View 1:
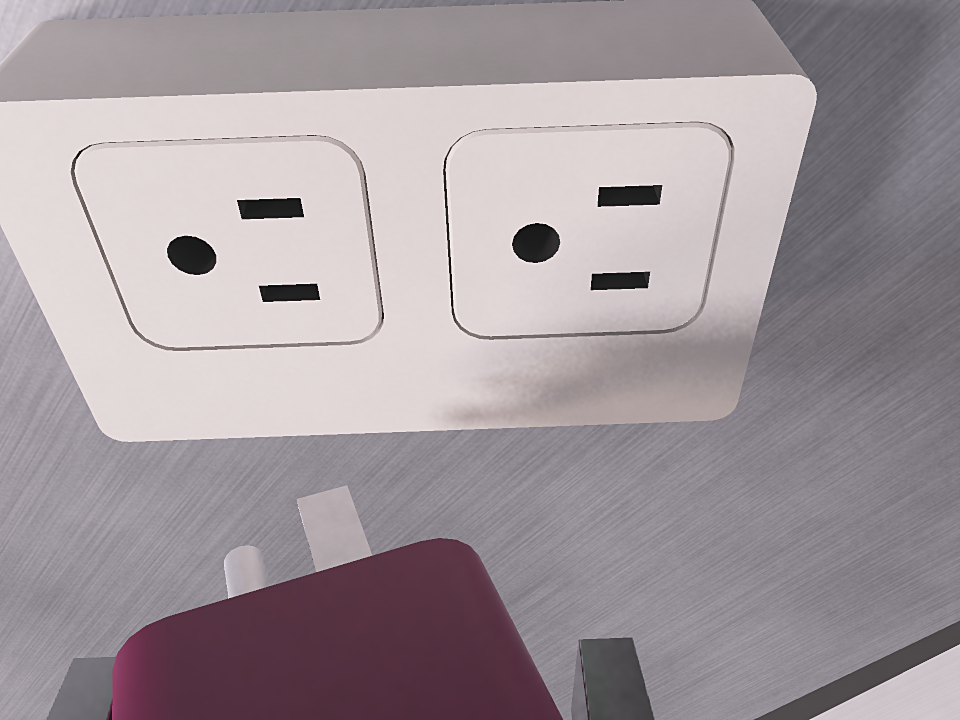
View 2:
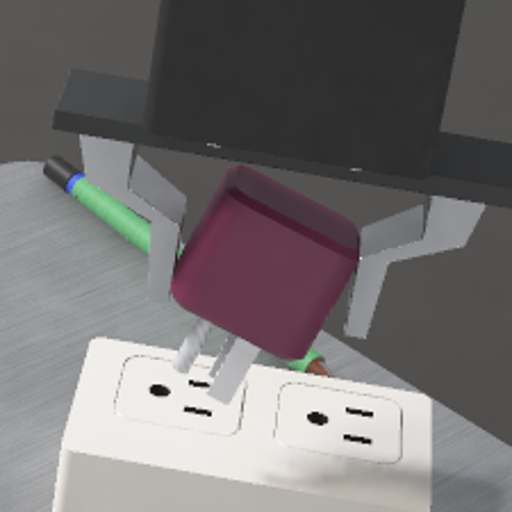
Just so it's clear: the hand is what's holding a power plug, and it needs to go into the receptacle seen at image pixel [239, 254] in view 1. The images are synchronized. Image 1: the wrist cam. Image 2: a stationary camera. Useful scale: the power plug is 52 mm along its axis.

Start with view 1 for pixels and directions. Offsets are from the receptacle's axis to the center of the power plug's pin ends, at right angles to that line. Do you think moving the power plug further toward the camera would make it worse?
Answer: No
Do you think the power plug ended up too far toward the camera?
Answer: No
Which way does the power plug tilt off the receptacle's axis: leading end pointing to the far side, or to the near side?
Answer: far side
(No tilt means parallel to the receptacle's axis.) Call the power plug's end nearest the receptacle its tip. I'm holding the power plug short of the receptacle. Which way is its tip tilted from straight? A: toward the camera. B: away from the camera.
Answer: B
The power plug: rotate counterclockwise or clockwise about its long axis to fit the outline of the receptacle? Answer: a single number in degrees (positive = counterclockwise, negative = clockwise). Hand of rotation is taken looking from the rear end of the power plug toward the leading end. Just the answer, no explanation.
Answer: 0
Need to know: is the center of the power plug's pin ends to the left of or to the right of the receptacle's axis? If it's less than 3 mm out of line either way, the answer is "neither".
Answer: right
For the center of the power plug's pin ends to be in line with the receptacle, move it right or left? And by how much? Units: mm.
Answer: left, 14 mm
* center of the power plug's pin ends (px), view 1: (290, 544)
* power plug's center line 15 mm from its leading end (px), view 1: (311, 631)
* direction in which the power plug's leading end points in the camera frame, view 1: [-0.34, -0.48, 0.81]
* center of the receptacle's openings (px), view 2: (181, 394)
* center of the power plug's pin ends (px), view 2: (199, 380)
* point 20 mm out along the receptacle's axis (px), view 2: (191, 330)
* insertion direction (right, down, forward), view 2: [-0.14, 0.91, 0.38]
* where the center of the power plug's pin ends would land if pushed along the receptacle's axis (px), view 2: (186, 458)
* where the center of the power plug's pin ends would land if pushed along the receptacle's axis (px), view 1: (312, 410)
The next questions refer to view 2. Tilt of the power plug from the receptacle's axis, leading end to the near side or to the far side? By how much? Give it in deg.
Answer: near side, 11°
